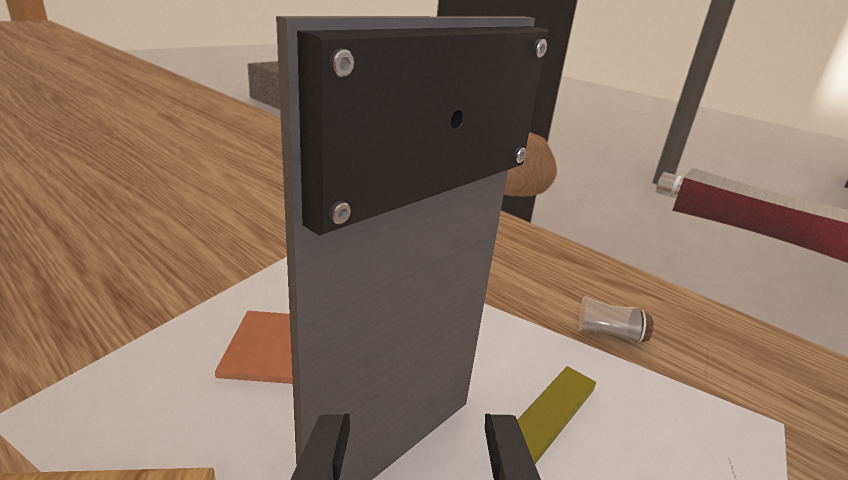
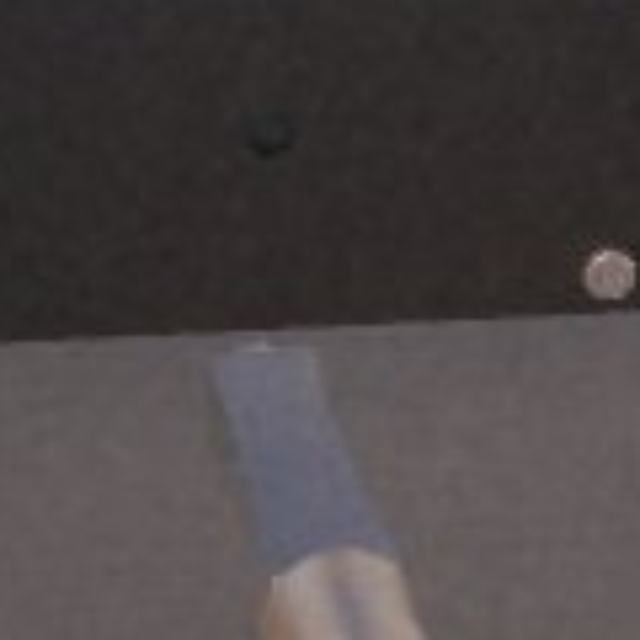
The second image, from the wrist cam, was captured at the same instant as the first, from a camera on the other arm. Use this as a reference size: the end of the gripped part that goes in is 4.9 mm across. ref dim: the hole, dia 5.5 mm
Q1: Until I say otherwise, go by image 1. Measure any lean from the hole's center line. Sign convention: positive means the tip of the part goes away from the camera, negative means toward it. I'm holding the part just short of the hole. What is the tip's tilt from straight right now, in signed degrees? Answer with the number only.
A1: -7
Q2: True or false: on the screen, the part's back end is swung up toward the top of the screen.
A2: True
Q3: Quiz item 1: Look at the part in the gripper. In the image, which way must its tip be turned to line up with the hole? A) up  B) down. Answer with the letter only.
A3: A
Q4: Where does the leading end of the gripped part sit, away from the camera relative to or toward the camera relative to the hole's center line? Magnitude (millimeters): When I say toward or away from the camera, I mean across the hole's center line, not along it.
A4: 4 mm toward
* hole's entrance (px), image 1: (457, 119)
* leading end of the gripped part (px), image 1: (659, 182)
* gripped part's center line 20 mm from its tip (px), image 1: (761, 211)
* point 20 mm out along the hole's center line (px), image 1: (512, 137)
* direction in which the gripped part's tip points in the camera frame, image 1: [-0.80, -0.35, 0.49]
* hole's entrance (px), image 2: (269, 136)
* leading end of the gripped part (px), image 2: (252, 368)
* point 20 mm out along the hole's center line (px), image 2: (275, 204)
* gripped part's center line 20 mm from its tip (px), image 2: (291, 482)
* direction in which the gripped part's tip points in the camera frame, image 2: [-0.24, -0.28, 0.93]
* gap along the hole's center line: 61 mm
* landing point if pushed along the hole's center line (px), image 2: (239, 122)
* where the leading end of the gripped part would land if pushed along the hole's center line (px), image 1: (450, 114)
